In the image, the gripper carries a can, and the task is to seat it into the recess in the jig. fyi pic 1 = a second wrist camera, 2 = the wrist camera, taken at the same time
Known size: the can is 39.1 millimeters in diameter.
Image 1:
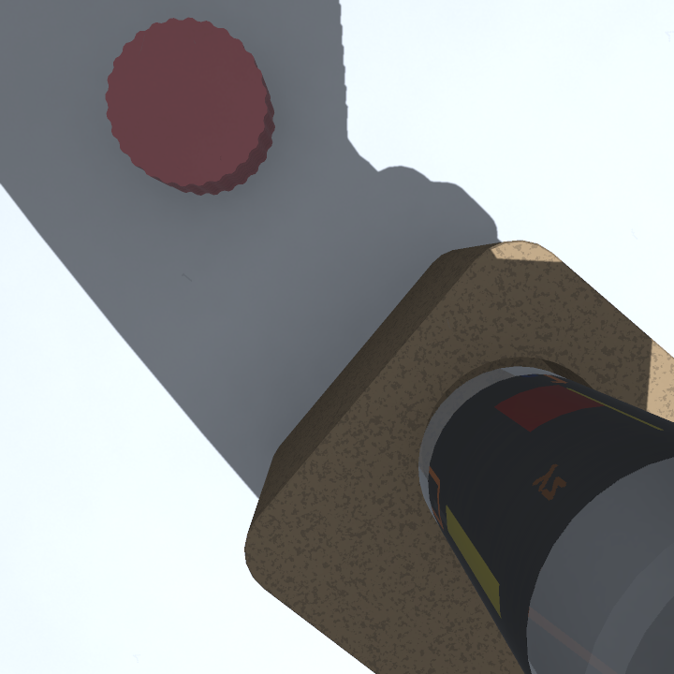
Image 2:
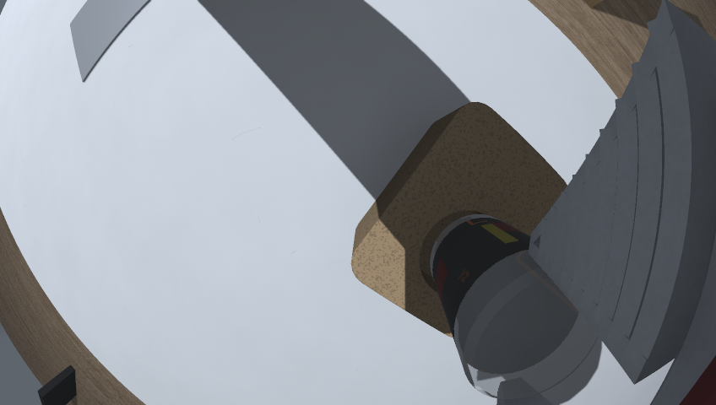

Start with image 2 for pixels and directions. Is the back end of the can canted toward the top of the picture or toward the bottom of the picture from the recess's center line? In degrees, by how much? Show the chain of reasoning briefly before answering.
Leading end at [473, 258]
50 mm back along its center line: [520, 313]
If it were straight, that would be at [533, 313]
The difference has a component of 1.1 px toward the top of the picture
At about 3.19 px/mm, that's 1.1 / 3.19 = 0.3 mm
Its back end leans asin(0.3 / 50) = 0° that way
=> 0 degrees

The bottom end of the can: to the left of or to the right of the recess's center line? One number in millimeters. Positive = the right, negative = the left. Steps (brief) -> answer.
Leading end at [473, 258], recess at [464, 256]
Gap along the axis ≈ 3.9 mm
Pushed straight in, it lands at [470, 255]
Its miss has a component of 6.3 px to the right
Scale that way ≈ 2.09 px/mm
Offset = 6.3 / 2.09 = 3.0 mm
=> 3.0

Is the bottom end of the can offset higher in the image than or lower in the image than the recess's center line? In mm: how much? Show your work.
Leading end at [473, 258], recess at [464, 256]
Gap along the axis ≈ 3.9 mm
Pushed straight in, it lands at [470, 255]
Its miss has a component of 0.4 px toward the top of the picture
Scale that way ≈ 2.15 px/mm
Offset = 0.4 / 2.15 = 0.2 mm
=> Higher, 0.2 mm

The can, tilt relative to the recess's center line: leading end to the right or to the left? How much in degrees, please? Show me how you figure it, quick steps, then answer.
Leading end at [473, 258]
50 mm back along its center line: [520, 313]
If it were straight, that would be at [533, 313]
The difference has a component of 13.5 px to the left
At about 2.98 px/mm, that's 13.5 / 2.98 = 4.5 mm
Its back end leans asin(4.5 / 50) = 5° that way, so its leading end points to the right
=> Right, 5 degrees
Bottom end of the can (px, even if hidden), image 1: [509, 458]
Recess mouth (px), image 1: [517, 451]
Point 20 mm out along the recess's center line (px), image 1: [554, 488]
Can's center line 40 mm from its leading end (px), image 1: [627, 560]
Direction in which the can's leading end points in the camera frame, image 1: [-0.09, -0.13, 0.99]
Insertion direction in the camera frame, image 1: [0.00, -0.12, 0.99]
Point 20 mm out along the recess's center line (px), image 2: [481, 272]
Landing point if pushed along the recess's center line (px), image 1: [503, 452]
